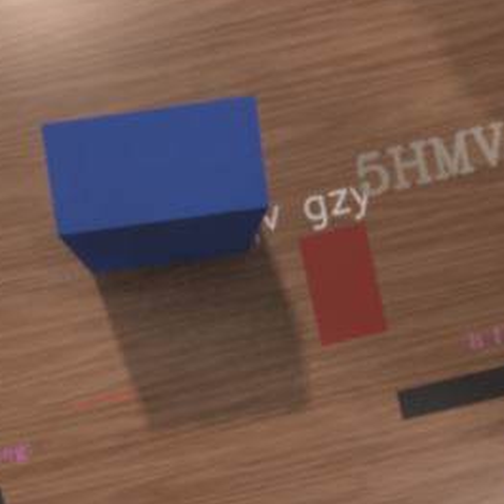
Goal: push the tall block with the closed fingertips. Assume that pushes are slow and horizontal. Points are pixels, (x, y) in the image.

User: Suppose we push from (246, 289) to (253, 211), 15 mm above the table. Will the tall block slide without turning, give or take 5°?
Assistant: No.
